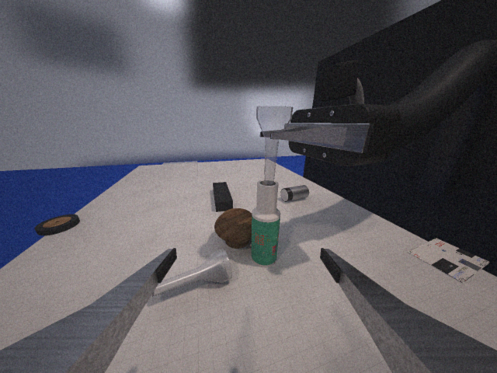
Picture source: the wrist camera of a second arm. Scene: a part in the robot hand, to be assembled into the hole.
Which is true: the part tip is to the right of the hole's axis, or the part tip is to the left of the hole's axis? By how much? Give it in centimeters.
Right, 0.1 cm

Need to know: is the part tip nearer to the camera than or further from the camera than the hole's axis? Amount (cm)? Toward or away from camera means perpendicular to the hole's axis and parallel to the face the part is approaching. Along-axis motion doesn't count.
Unclear from this view: somewhere between 0.9 cm nearer and 0.5 cm further. I'd look again from closer, or from another side.

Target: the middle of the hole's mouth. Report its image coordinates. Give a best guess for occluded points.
(267, 182)

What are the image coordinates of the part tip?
(268, 182)

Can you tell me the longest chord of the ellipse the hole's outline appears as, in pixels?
16 px

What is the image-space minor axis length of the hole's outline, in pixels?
5 px

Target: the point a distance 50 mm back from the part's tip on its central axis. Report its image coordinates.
(272, 137)

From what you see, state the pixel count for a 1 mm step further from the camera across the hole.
0.3

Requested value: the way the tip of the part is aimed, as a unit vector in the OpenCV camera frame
[-0.02, 0.92, 0.39]

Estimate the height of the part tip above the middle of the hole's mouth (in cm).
0.0 cm

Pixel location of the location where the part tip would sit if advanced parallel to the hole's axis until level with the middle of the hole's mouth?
(268, 182)

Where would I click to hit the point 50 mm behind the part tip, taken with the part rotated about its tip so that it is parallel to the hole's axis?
(271, 137)

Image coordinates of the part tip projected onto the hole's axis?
(267, 182)
